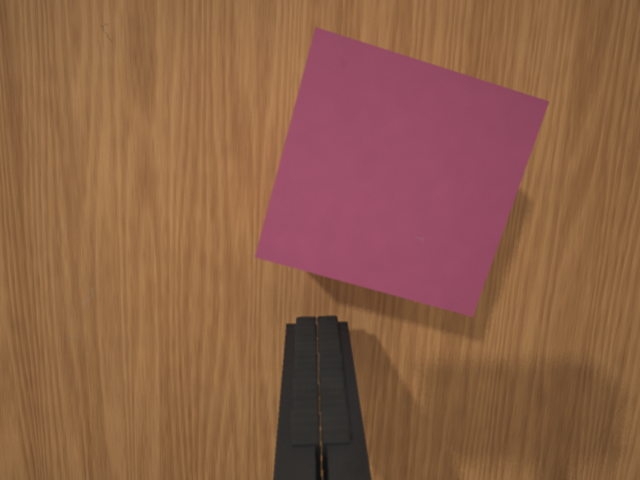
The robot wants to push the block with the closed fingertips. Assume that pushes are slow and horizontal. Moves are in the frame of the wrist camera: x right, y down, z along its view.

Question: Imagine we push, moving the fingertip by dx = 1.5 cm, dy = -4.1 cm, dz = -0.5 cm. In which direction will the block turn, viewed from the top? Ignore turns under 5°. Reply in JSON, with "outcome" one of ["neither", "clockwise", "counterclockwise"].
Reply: {"outcome": "neither"}

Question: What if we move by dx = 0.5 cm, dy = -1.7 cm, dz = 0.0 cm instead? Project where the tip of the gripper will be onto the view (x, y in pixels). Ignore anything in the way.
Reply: [330, 296]
